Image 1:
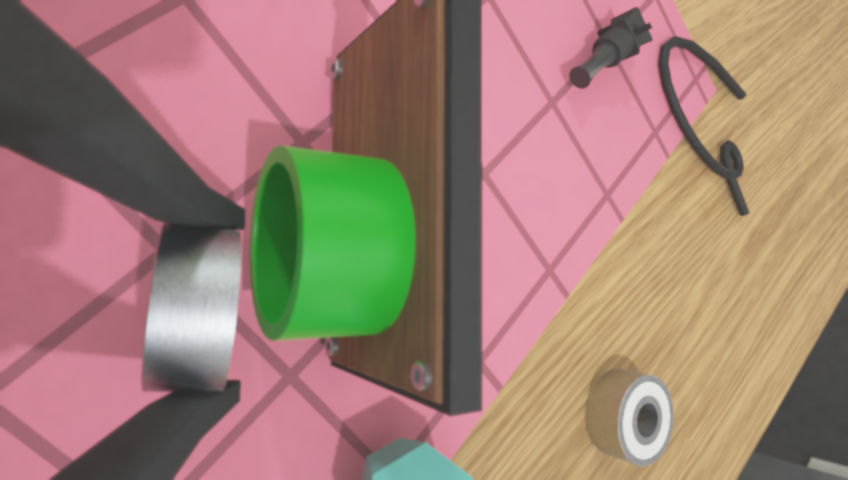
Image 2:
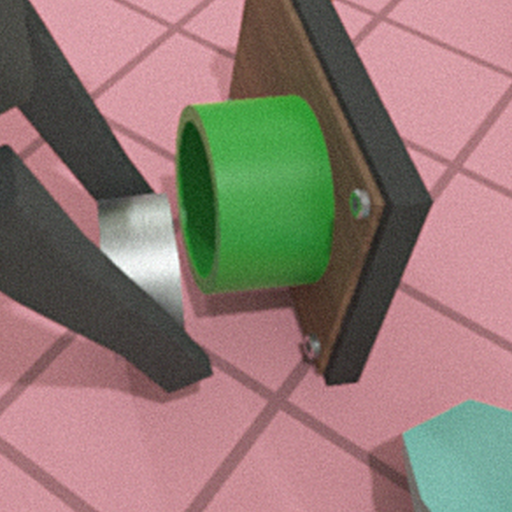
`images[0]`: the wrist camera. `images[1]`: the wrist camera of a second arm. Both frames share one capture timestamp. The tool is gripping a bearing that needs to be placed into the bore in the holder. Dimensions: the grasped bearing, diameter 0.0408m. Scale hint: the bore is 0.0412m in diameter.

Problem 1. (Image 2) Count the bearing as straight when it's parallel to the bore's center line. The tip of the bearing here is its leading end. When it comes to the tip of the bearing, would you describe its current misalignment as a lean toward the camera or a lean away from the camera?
Toward

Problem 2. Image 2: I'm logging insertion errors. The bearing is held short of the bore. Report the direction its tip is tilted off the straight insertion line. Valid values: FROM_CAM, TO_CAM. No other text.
TO_CAM

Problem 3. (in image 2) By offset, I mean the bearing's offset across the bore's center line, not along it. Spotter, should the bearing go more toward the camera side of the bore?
No

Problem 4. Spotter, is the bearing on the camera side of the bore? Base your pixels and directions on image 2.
Yes

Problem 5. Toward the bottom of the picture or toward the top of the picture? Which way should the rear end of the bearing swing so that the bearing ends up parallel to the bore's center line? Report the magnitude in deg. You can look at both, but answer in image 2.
up, 1 degree
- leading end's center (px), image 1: (230, 308)
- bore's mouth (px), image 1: (272, 242)
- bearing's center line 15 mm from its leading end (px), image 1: (165, 305)
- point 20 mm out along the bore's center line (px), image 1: (186, 239)
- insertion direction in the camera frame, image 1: [0.85, 0.04, 0.53]
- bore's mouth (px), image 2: (195, 199)
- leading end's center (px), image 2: (175, 272)
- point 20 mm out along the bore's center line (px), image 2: (119, 206)
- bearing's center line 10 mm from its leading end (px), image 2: (136, 277)
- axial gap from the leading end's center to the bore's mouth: 8.2 mm
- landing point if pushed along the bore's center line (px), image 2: (207, 268)
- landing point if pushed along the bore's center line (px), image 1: (262, 307)

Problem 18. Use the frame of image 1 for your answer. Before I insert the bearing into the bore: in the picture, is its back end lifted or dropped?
Lifted

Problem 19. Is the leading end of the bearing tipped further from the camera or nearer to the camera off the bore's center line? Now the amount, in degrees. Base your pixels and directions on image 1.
nearer, 7 degrees

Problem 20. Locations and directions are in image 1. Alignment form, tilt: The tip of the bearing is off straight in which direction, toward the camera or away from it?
The tip is off straight by 7° toward the camera.
